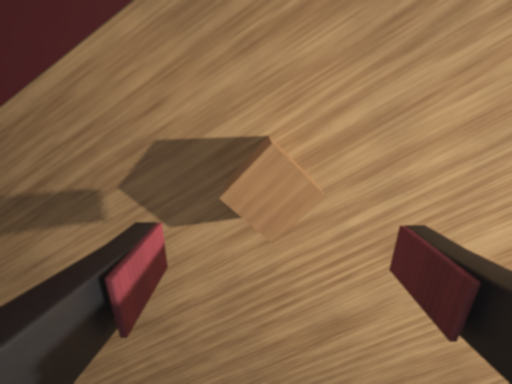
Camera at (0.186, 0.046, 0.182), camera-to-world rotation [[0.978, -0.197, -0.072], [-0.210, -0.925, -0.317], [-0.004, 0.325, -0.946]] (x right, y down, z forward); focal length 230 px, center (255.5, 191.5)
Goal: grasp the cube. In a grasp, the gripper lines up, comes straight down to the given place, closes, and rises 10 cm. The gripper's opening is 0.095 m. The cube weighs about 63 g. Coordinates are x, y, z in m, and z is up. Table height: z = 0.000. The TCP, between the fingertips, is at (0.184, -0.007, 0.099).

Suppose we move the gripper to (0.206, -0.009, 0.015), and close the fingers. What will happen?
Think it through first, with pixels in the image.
Open fingertips: (235, 181) and (360, 183)
Their height above the table: 0.015 m
Way in: a finger hits the cube at (229, 187).
Answer: A finger hits the cube on the way in.
